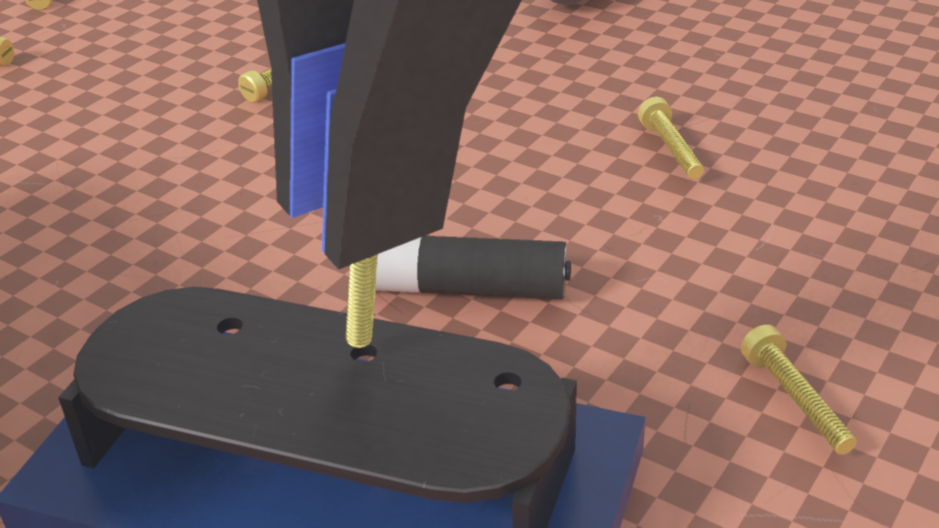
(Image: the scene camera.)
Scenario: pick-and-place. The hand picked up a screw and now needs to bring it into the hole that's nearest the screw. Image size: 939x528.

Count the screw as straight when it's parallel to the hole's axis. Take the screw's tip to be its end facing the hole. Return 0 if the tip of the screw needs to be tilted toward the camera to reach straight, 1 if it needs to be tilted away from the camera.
0
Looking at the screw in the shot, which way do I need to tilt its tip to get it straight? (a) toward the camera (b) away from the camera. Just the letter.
a
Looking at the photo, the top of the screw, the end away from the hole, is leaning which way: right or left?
right
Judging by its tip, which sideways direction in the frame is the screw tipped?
Left
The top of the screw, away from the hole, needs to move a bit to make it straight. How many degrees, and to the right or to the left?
8° to the left
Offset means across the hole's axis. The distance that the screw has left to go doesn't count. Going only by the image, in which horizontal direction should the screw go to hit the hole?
Rightward
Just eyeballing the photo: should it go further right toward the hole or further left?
It should go further right.
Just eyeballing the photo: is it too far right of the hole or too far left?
It's too far left.
